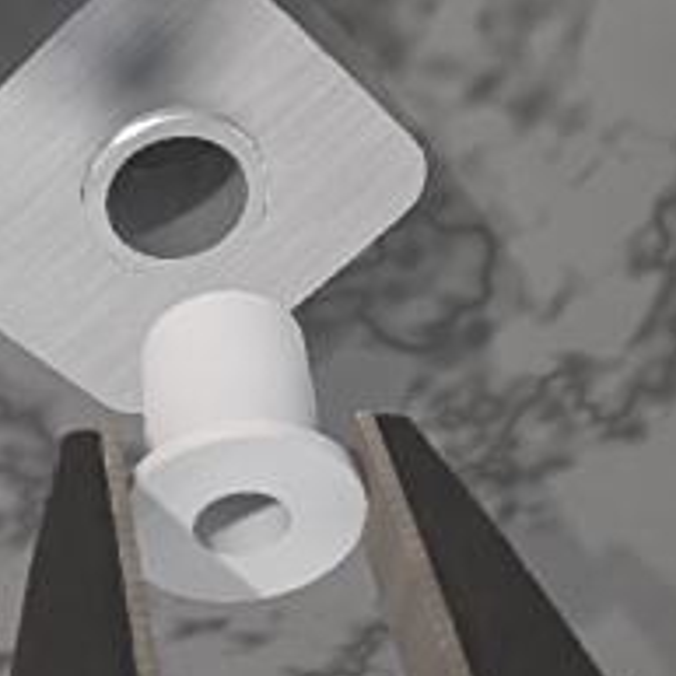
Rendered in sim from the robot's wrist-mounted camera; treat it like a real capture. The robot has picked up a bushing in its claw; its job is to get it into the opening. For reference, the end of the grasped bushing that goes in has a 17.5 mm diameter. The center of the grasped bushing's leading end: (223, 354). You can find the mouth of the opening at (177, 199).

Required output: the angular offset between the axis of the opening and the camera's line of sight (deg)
33
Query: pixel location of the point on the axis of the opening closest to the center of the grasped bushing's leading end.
(222, 353)
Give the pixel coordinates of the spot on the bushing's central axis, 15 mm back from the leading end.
(234, 454)
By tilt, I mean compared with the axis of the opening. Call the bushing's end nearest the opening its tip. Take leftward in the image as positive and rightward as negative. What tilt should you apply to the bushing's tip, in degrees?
6°
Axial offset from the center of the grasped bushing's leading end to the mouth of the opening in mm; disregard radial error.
31 mm
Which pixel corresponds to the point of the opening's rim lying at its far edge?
(194, 255)
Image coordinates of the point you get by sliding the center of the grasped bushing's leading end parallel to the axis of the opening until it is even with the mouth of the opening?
(178, 200)
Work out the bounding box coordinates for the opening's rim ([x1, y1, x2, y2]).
[106, 136, 248, 259]
